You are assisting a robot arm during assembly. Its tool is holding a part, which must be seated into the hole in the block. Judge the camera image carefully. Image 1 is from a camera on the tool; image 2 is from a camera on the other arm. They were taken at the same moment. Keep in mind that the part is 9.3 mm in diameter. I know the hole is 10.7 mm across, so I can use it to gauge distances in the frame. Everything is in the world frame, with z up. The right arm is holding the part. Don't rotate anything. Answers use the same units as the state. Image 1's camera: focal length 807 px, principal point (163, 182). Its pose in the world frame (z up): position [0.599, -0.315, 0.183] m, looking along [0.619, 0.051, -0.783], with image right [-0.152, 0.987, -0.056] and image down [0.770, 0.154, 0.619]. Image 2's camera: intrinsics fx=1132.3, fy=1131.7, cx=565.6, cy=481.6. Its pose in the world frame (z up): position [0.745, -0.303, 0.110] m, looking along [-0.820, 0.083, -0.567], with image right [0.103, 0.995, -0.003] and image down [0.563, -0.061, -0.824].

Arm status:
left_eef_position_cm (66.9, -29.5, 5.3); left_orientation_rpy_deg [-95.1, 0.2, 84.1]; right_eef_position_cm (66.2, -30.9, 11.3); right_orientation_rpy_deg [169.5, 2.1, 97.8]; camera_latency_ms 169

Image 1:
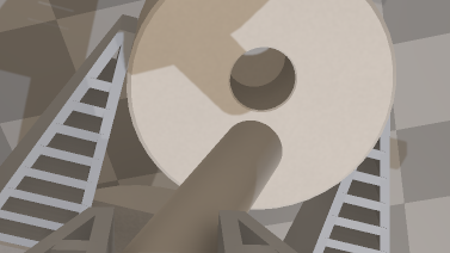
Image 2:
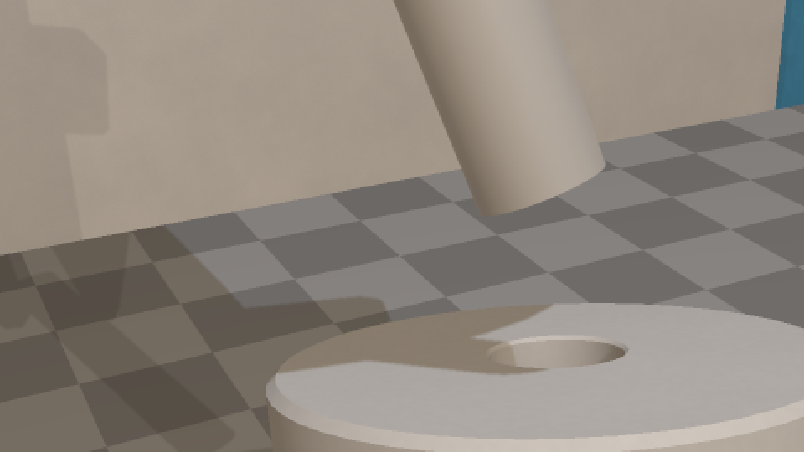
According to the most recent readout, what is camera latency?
169 ms

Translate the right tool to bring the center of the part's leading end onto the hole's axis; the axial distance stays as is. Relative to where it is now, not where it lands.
(-0.7, 0.1, -0.2)

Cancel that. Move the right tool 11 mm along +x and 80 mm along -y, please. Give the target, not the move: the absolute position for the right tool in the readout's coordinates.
(67.3, -38.9, 11.3)
